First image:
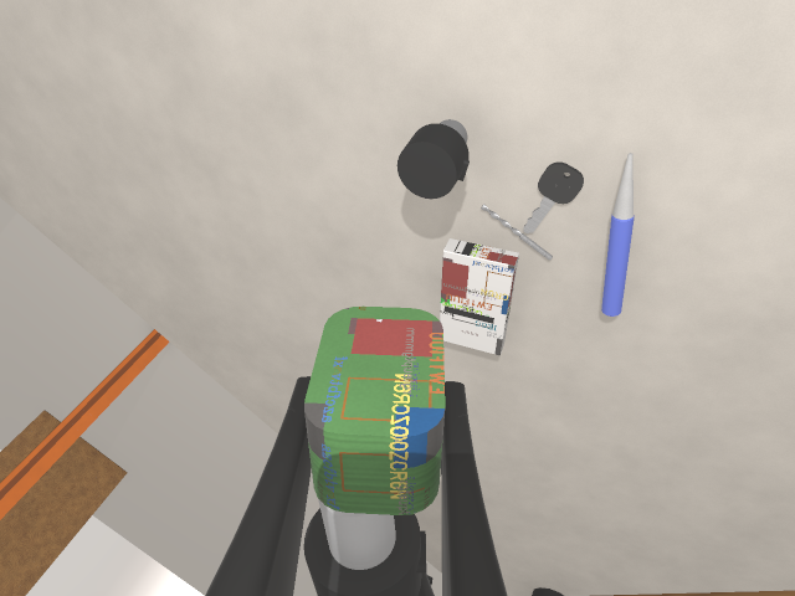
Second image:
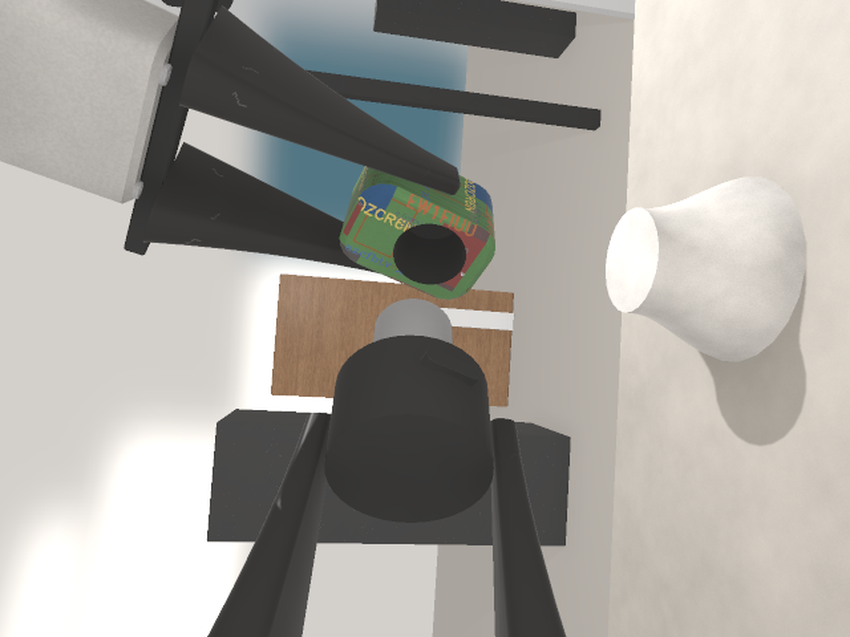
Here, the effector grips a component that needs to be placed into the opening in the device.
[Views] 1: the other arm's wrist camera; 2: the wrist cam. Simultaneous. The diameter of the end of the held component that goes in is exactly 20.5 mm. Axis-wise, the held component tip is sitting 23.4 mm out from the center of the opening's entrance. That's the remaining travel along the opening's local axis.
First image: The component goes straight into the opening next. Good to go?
No. Tilt the component's back end 4° left, pivoting on its leading end. Move the component 8 mm right and 2 mm closer to the camera. Then slide it straight in.
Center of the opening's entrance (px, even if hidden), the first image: (382, 431)
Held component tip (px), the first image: (353, 486)
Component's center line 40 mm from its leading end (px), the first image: (366, 564)
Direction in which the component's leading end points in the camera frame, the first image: [-0.06, -0.82, -0.57]
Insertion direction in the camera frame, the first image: [0.00, -0.83, -0.56]
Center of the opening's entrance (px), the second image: (429, 255)
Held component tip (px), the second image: (413, 328)
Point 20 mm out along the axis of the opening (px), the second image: (426, 298)
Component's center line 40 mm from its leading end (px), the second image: (410, 444)
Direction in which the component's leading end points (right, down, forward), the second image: [0.01, -0.61, 0.80]
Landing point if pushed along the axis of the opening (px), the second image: (418, 276)
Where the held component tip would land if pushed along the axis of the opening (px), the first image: (350, 428)
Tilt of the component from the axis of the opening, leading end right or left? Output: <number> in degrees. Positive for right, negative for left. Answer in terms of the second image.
-2
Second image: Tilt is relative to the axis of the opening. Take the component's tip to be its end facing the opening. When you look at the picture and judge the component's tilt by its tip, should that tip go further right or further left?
The tip should go further right.
